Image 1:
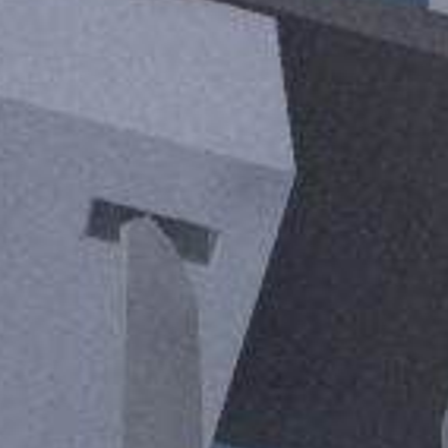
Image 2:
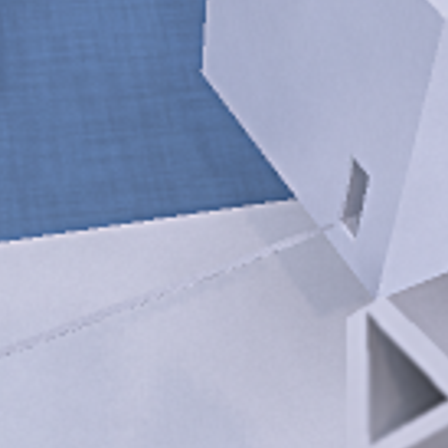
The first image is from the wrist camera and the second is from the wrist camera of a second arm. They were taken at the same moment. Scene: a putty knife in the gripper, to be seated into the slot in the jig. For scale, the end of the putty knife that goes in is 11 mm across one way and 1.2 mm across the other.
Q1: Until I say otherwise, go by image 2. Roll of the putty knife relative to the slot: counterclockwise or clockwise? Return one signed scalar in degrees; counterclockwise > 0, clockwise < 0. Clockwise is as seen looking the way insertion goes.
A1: -34.9
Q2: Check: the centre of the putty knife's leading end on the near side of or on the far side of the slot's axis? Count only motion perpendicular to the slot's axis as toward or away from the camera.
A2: Near side
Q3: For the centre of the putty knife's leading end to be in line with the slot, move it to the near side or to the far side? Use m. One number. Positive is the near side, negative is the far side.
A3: -0.0020
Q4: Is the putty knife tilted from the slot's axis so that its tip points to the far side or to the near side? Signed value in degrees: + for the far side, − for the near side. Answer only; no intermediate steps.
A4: 0.0
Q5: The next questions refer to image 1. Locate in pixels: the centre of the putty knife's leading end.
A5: (159, 231)
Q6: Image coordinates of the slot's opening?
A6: (152, 234)
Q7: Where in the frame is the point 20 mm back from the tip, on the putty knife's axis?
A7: (159, 317)
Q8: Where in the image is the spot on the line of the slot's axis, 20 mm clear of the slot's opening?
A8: (152, 318)
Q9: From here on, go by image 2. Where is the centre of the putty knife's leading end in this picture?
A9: (328, 227)
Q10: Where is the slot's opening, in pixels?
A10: (352, 200)
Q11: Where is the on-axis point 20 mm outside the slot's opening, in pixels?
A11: (240, 242)
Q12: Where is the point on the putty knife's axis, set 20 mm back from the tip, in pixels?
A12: (213, 271)
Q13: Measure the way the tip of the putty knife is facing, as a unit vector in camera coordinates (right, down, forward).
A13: [0.88, -0.36, 0.32]
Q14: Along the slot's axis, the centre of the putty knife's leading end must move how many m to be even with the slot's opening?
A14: 0.0064 m
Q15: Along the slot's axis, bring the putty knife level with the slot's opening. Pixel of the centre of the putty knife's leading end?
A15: (364, 213)
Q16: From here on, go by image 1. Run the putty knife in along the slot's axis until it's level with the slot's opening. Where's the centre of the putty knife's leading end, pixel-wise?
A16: (159, 206)
